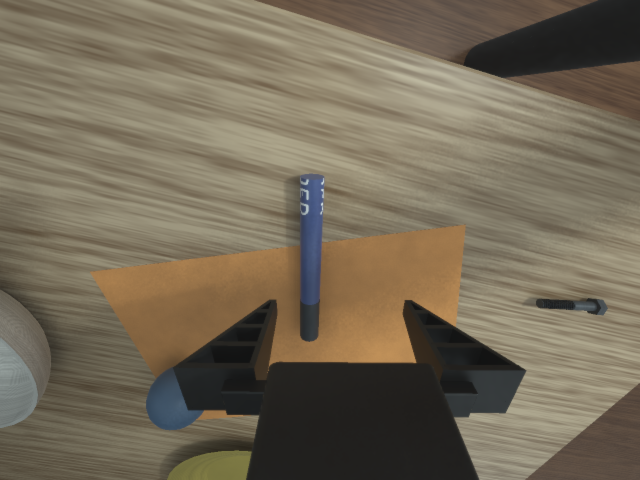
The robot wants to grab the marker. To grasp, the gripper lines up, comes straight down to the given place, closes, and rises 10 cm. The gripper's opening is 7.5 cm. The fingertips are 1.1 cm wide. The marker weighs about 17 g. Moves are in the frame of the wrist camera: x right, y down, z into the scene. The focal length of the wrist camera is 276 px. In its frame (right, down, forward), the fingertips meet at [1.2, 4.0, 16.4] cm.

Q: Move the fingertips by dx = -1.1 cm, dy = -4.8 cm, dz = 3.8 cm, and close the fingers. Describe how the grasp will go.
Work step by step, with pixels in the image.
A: Open fingertips: [269, 228] and [372, 229]
Their height above the table: 0.4 cm
Way in: clear.
The fingers overlap it by 1.3 cm from their tips.
Width at the pads: 1.7 cm
Once gripped, the pads press on it head-on.
Weight: about 17 g
Center of mass: [310, 267], 3.1 cm horizontally from the middle of where it's gripped
The pads can hold that.
Answer: It's held firmly, and lifts cleanly.
